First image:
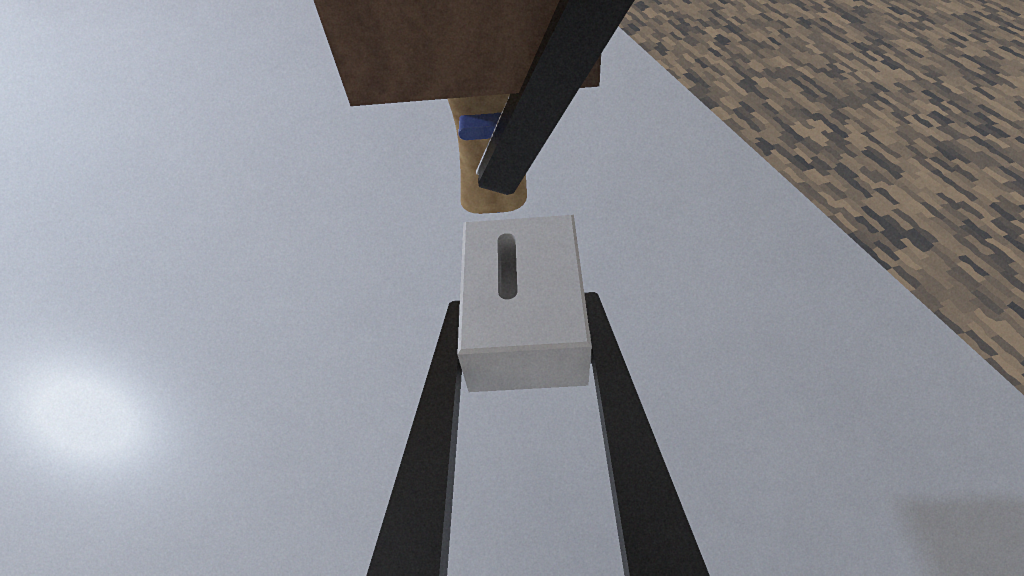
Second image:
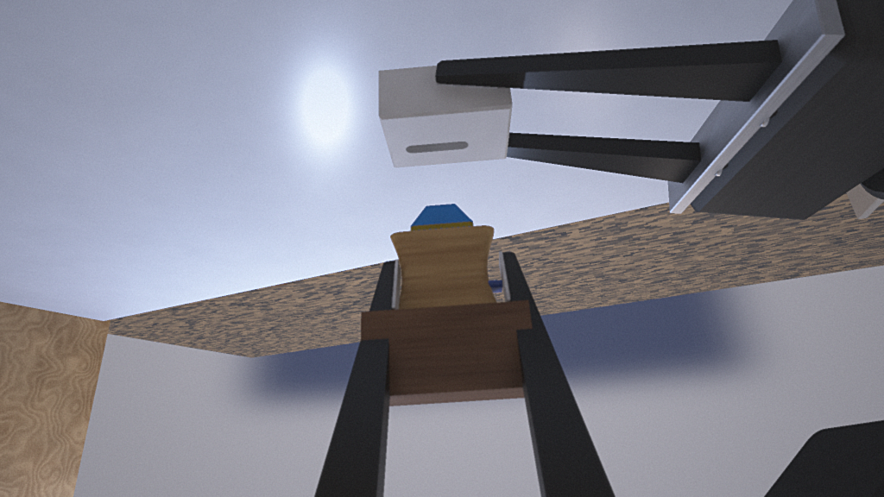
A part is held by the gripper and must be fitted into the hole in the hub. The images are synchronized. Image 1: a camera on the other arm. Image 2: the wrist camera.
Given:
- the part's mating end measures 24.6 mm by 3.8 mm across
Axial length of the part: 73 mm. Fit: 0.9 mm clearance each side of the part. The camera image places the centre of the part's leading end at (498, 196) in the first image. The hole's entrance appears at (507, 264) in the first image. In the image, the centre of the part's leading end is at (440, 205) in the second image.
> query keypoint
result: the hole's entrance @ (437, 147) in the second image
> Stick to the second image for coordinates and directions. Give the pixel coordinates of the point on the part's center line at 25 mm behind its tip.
(444, 264)
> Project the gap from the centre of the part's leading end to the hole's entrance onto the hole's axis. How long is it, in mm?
27.6 mm
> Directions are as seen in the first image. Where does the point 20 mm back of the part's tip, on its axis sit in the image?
(490, 133)
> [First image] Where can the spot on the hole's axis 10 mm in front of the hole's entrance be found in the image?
(504, 242)
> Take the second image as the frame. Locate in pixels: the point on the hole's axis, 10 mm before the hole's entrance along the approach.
(438, 167)
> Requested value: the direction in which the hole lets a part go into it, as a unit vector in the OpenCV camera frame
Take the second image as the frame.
[-0.06, -0.92, 0.38]
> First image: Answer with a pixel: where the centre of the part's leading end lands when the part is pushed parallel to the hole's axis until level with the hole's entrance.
(507, 264)
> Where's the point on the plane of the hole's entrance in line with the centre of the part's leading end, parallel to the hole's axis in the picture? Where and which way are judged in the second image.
(437, 147)
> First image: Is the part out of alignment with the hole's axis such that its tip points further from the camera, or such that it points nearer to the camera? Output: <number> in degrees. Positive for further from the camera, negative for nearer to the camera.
0
